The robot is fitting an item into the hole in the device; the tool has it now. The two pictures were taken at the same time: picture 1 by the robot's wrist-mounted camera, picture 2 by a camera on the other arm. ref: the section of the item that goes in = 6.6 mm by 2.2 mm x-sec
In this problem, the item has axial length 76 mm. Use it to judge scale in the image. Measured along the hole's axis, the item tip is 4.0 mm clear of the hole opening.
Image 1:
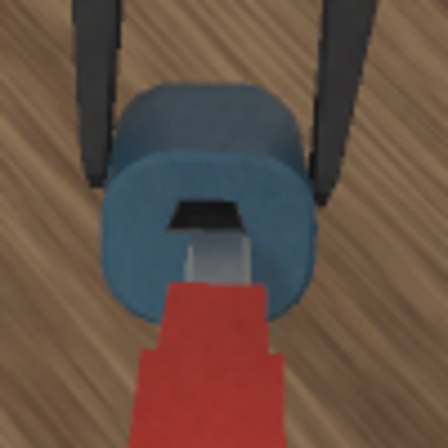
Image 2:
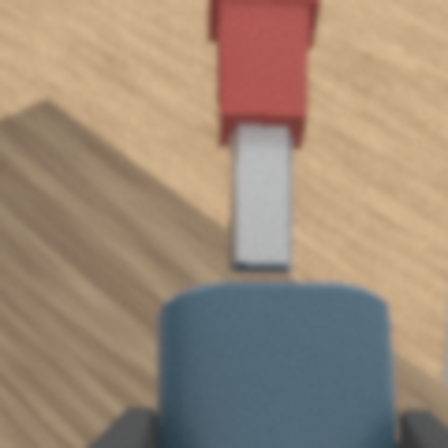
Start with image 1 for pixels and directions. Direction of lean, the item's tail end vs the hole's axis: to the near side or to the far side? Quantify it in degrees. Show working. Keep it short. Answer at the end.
If it were straight, the item would be seen about 19° from end-on
It's seen about 26° from end-on
Its tail end leans 26 - 19 = 7° to the far side, so its leading end points to the near side
Answer: 7° to the far side

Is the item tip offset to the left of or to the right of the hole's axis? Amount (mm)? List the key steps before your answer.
Leading end at [220, 240], hole at [206, 216]
Gap along the axis ≈ 4.0 mm
Pushed straight in, it lands at [219, 227]
Its miss has a component of 12.8 px right
Scale that way ≈ 9.53 px/mm
Offset = 12.8 / 9.53 = 1.3 mm
Answer: 1.3 mm right
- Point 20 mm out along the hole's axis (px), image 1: [208, 285]
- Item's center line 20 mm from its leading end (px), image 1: [215, 334]
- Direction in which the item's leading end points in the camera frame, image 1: [0.04, -0.57, 0.82]
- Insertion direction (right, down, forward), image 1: [0.00, -0.48, 0.88]
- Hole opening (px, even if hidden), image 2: [277, 302]
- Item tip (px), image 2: [261, 267]
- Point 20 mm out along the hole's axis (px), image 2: [271, 120]
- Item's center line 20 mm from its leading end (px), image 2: [262, 102]
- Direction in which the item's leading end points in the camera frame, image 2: [0.00, 0.87, -0.49]
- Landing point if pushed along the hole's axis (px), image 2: [262, 306]

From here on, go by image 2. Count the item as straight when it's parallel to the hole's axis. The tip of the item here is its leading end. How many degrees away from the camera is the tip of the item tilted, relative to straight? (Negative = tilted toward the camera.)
-6°

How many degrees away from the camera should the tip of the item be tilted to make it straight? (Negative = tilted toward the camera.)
6°
